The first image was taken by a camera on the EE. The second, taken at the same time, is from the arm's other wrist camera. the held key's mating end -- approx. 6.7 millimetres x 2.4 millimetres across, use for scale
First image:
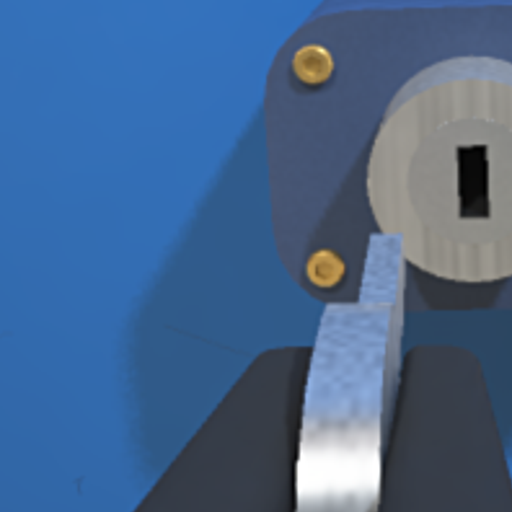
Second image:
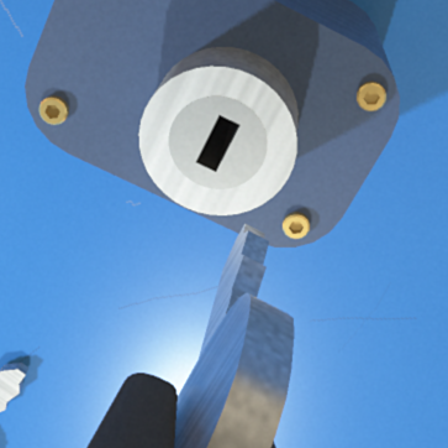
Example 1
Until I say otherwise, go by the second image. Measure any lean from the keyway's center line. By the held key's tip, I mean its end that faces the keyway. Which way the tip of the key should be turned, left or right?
It should be turned to the left.
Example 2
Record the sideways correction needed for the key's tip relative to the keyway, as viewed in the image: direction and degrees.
Left, 2°
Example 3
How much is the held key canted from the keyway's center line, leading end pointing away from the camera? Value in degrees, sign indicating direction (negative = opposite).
1
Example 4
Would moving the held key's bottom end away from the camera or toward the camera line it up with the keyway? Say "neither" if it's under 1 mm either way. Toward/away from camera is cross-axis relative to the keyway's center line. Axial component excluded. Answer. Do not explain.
toward
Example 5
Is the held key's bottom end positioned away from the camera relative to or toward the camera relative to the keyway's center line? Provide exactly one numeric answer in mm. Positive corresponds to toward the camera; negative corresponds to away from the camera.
-2
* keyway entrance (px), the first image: (473, 182)
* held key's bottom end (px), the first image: (389, 259)
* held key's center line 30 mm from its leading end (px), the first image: (359, 497)
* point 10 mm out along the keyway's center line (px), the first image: (472, 219)
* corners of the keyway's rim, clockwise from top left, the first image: (456, 145), (487, 144), (489, 217), (459, 218)
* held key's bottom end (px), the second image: (250, 235)
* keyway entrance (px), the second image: (217, 143)
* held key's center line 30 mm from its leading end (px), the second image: (207, 429)
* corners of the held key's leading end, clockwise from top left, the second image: (245, 223), (264, 233), (256, 248), (236, 238)
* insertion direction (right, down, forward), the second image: [0.05, -0.37, 0.93]
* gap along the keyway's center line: 19 mm
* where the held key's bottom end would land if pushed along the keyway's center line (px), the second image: (261, 167)
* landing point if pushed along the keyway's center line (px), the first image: (406, 180)
